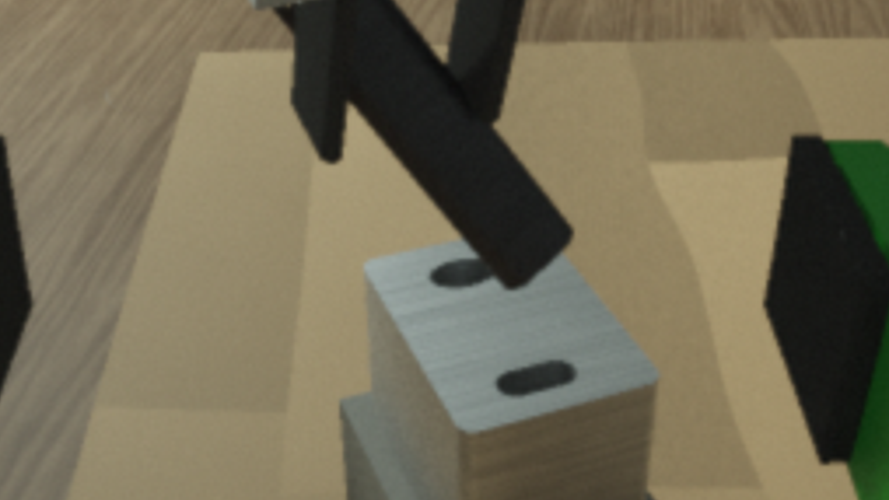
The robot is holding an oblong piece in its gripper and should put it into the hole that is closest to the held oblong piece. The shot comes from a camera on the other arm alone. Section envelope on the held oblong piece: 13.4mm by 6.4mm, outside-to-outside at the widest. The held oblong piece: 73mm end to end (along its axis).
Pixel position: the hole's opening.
(536, 378)
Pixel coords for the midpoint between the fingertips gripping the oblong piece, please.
(395, 109)
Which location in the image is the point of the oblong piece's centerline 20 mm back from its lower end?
(461, 162)
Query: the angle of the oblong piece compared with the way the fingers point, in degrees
46 degrees
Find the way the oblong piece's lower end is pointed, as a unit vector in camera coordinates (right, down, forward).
[0.59, 0.72, 0.37]
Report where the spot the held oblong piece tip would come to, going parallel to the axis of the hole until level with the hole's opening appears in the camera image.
(536, 401)
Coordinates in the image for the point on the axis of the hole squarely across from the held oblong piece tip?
(540, 239)
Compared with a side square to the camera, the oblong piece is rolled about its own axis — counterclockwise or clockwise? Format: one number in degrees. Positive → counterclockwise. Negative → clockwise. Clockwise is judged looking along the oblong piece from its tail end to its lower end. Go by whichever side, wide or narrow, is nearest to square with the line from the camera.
9
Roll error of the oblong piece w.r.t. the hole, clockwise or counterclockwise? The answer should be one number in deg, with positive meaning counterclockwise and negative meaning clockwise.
5
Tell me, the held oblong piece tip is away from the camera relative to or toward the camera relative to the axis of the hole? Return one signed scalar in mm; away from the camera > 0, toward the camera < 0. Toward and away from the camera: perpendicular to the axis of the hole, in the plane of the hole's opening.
-5.7
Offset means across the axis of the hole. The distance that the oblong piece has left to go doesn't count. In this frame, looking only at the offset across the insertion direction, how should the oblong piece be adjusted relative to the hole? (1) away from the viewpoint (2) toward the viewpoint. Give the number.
1
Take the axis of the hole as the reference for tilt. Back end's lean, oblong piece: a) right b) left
b
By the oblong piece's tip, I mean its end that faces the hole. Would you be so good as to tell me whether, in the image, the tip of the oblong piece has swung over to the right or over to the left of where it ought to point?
It has swung 35° over to the right.
